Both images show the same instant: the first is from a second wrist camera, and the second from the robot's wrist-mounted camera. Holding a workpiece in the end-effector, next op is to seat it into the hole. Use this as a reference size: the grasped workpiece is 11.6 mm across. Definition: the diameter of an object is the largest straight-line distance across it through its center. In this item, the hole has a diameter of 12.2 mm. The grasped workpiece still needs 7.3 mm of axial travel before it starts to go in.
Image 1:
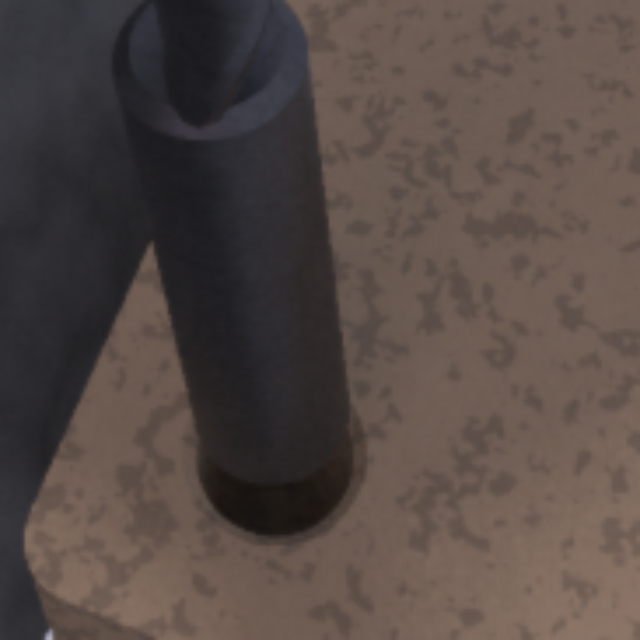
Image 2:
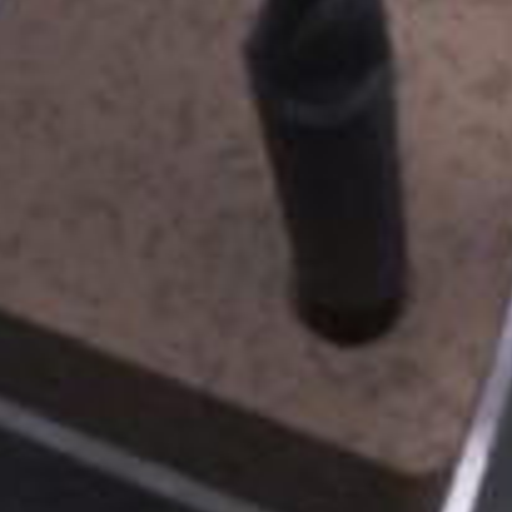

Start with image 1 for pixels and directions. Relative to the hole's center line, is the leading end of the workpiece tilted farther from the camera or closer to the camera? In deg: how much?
5 degrees closer
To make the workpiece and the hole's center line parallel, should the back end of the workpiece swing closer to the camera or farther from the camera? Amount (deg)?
5 degrees closer
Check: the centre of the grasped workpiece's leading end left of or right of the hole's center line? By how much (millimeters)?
0.0 mm
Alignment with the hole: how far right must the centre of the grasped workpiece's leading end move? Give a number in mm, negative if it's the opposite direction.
0.0
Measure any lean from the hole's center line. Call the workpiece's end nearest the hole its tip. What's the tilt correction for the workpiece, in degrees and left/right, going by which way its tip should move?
3° left
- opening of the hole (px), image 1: (274, 450)
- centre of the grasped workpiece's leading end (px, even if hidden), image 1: (272, 414)
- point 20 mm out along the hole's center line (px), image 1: (268, 343)
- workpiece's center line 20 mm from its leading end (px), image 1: (248, 276)
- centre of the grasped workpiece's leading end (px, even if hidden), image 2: (351, 257)
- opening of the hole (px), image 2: (349, 286)
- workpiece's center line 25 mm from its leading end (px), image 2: (335, 159)
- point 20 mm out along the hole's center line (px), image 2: (354, 203)
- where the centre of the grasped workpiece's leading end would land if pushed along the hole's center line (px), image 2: (349, 286)
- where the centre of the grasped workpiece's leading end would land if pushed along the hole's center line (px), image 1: (274, 451)
